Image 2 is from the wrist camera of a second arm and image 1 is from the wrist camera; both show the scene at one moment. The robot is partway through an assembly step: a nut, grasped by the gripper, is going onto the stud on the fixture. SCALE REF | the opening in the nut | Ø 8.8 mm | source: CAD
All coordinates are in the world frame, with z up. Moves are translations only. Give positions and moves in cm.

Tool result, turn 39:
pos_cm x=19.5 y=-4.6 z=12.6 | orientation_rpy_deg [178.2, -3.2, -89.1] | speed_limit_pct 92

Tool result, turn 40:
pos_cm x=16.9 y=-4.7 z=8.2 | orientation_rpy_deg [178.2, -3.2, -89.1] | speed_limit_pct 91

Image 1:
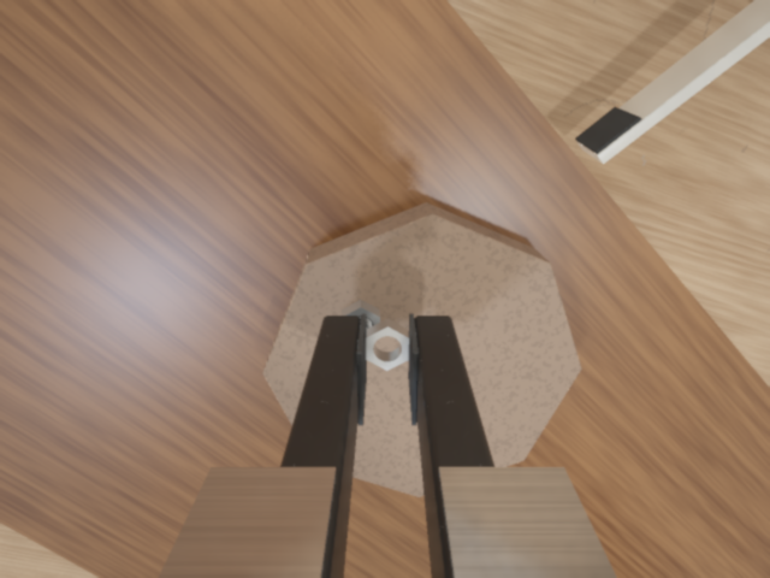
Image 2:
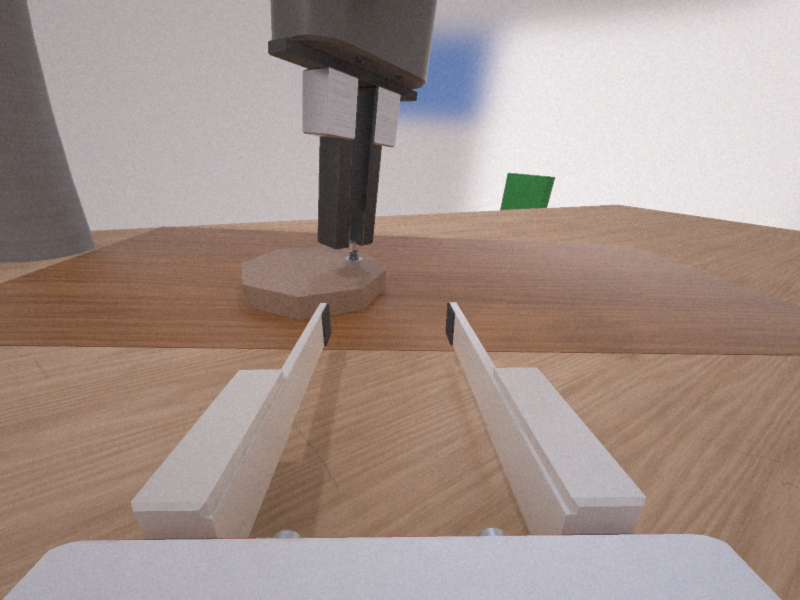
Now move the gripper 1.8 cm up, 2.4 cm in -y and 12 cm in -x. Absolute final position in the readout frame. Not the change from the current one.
x=4.9 y=-7.1 z=10.0
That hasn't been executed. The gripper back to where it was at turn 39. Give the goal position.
x=19.5 y=-4.6 z=12.6
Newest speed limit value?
91%
